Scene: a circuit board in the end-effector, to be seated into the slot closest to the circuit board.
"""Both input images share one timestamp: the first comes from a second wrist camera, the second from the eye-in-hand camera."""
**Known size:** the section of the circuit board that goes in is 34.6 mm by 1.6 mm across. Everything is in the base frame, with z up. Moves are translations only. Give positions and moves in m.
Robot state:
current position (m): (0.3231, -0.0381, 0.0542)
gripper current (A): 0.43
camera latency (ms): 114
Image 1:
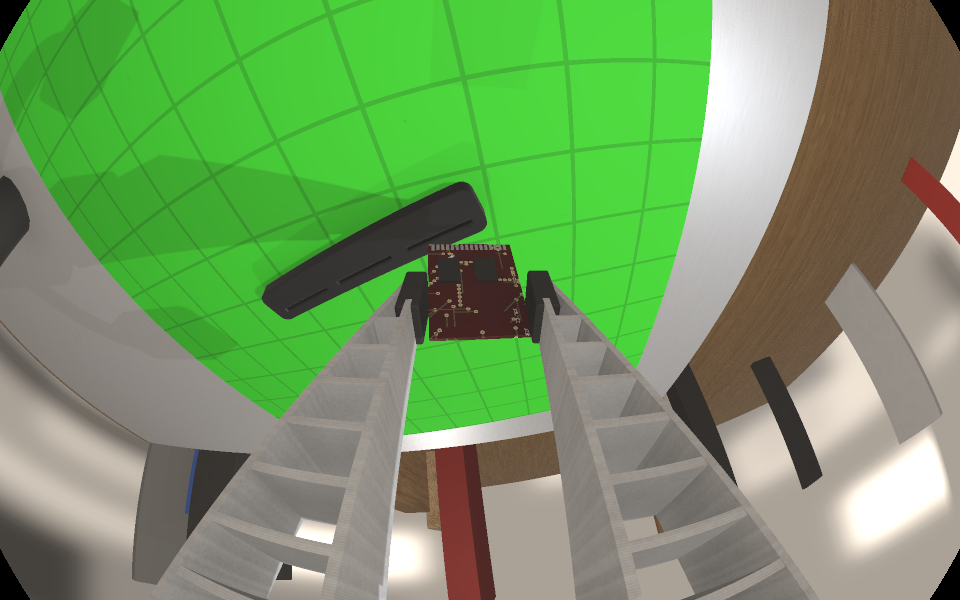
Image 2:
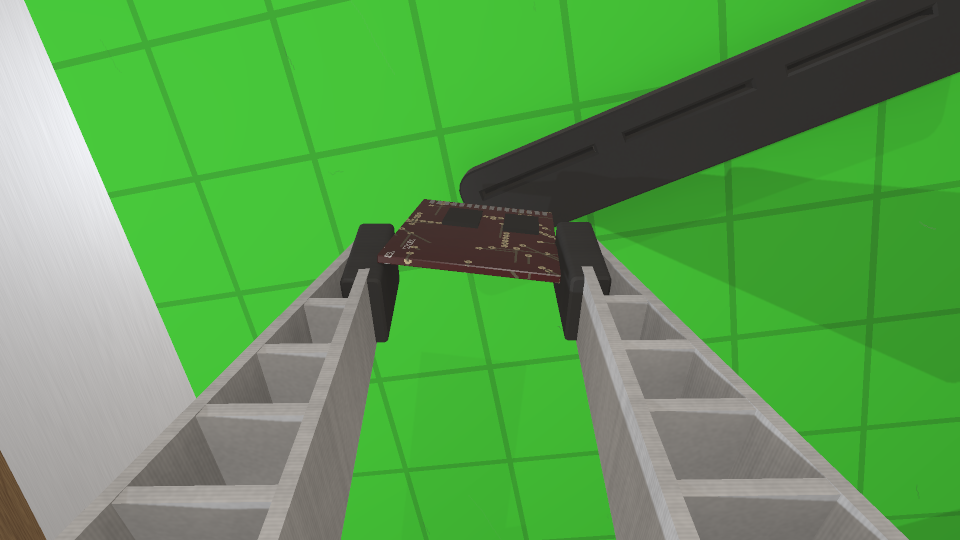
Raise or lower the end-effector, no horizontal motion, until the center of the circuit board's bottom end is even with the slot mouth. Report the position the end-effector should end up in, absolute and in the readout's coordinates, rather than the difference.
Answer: (0.3231, -0.0381, 0.0372)
